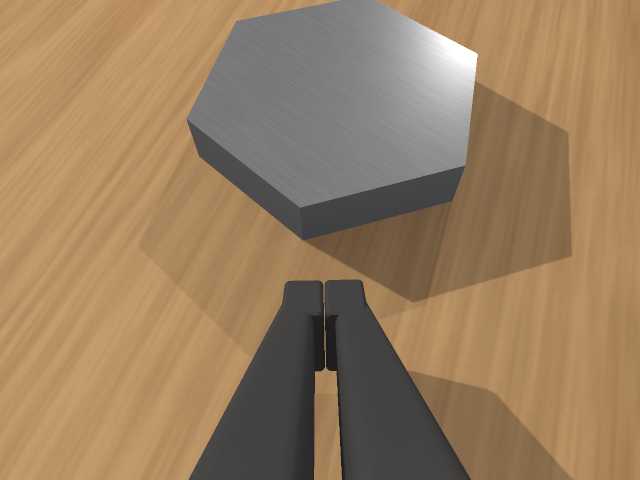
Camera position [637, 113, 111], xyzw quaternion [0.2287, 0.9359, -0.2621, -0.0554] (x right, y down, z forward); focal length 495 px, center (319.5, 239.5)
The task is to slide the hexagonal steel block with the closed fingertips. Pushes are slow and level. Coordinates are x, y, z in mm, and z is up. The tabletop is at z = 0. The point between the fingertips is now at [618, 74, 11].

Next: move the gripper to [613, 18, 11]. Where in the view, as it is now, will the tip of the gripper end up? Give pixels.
[246, 128]

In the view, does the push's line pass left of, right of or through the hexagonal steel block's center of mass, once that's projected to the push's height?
Left of it

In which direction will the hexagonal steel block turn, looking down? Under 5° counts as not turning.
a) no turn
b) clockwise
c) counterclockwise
b
